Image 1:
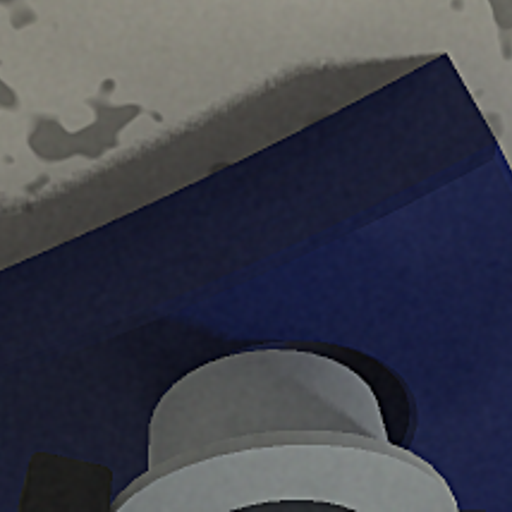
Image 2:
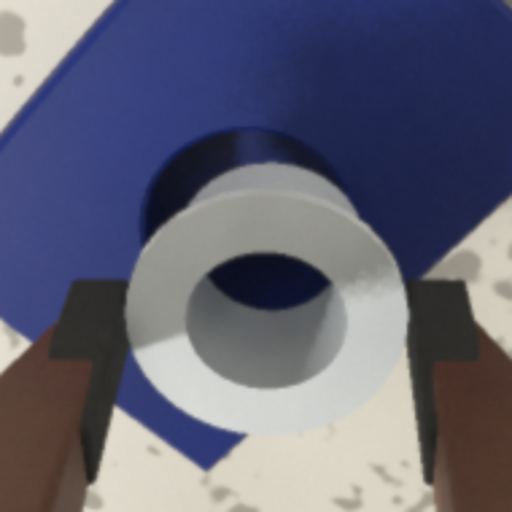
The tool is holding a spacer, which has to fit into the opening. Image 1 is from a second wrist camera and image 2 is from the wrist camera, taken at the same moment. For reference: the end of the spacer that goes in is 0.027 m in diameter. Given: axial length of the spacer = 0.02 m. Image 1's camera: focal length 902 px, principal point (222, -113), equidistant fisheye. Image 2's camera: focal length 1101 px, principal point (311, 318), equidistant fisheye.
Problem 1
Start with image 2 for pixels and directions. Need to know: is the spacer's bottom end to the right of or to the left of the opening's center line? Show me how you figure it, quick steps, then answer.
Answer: Leading end at (271, 249), opening at (247, 229)
Gap along the axis ≈ 2.8 mm
Pushed straight in, it lands at (271, 241)
Its miss has a component of 24.5 px right
Scale that way ≈ 6.87 px/mm
Offset = 24.5 / 6.87 = 3.6 mm
Answer: Right
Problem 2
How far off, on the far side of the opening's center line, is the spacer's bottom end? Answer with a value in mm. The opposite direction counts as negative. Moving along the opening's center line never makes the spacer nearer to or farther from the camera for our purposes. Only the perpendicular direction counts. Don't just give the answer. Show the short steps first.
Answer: Image 2: leading end at (271, 249), opening at (247, 229)
Image 1: leading end at (265, 434), opening at (287, 433)
Let g be the gap along the axis, d the offset away from image 2's camera, and s the offset to the right in image 2
s ≈ 3.6 mm
In image 2 it looks 2.6 mm out along the axis: 0.41 g + 0.91 d - 0.03 s = 2.6
In image 1 it looks 0.0 mm out along the axis: 0.74 g - 0.62 d - 0.28 s = 0.0
Solving: g = 2.8 mm, d = 1.7 mm
Answer: 1.7
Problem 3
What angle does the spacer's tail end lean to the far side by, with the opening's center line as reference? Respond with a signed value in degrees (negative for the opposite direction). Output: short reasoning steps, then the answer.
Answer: Leading end at (271, 249)
10 mm back along its center line: (268, 284)
If it were straight, that would be at (270, 280)
The difference has a component of 4.1 px to the far side
At about 6.58 px/mm, that's 4.1 / 6.58 = 0.6 mm
Its tail end leans asin(0.6 / 10) = 3° that way, so its leading end points to the near side
Answer: 3
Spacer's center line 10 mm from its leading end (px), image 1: (273, 495)
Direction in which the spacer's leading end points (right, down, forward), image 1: [-0.04, -0.17, 0.98]
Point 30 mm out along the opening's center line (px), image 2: (241, 330)
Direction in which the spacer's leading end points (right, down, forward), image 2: [0.00, -0.53, 0.85]
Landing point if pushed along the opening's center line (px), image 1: (265, 418)
